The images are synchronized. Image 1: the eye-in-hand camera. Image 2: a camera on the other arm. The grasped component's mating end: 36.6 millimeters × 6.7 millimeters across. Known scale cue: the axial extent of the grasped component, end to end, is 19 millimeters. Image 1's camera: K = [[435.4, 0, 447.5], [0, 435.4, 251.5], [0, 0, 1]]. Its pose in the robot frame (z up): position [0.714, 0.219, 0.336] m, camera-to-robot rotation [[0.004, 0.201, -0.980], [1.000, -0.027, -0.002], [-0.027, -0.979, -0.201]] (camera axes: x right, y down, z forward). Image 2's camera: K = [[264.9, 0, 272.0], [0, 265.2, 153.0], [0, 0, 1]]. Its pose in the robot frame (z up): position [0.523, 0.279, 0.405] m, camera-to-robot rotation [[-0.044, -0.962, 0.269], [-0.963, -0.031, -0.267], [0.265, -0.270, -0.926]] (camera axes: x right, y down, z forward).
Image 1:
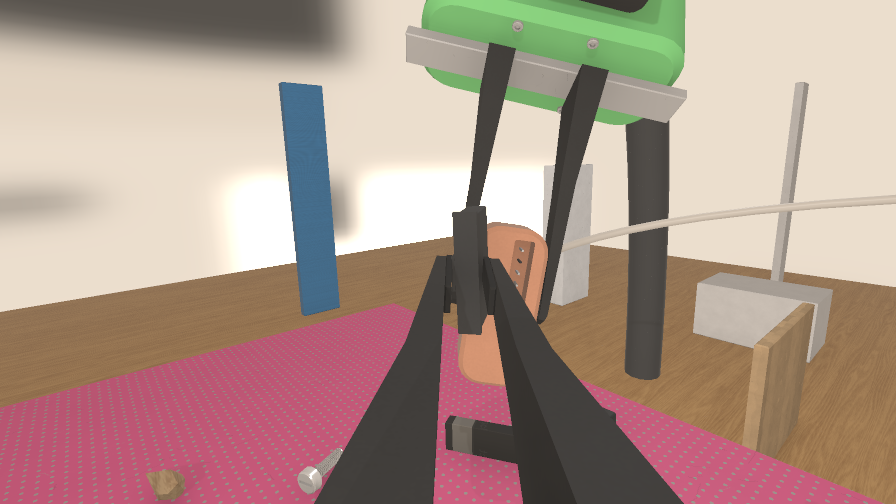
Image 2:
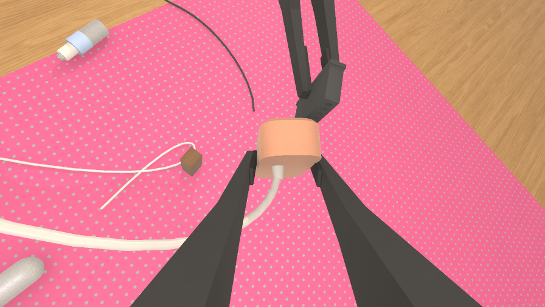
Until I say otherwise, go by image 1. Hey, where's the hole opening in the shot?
[516, 292]
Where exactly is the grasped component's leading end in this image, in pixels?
[478, 259]
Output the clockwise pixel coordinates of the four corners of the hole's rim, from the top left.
[515, 239], [535, 242], [517, 343], [498, 340]
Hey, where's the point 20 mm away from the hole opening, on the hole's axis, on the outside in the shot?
[526, 309]
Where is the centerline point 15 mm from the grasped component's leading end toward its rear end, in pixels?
[469, 272]
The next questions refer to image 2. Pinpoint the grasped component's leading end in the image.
[312, 119]
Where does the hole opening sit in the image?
[276, 133]
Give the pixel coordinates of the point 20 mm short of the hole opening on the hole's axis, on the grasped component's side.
[275, 95]
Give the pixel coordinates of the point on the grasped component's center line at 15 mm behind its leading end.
[317, 92]
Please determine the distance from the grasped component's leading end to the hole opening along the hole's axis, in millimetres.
3.3 mm
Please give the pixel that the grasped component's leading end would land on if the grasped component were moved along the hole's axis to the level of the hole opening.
[313, 126]
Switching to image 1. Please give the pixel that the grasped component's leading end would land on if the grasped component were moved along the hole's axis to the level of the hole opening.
[477, 257]
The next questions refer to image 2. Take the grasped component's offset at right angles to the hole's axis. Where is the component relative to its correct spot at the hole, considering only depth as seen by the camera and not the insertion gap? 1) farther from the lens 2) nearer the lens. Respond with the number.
2
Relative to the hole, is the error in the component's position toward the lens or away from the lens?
Toward the lens
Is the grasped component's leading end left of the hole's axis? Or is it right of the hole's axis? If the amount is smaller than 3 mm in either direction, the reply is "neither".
right
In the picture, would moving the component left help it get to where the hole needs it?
Yes
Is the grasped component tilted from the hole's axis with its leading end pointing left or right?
left
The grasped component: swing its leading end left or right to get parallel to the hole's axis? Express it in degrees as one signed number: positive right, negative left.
13
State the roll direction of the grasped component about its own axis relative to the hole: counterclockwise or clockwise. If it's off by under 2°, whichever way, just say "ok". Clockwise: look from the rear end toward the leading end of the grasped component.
counterclockwise
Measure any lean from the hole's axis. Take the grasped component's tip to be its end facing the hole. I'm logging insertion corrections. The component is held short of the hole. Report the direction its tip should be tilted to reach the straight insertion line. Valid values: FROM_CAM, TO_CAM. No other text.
FROM_CAM
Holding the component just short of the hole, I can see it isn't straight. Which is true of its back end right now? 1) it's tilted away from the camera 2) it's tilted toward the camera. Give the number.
1
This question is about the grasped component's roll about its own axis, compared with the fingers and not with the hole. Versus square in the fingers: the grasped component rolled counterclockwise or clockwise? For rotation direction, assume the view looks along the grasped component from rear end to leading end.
counterclockwise
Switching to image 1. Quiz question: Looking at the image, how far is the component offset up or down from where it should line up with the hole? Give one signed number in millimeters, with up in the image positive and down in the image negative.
+12.4 mm
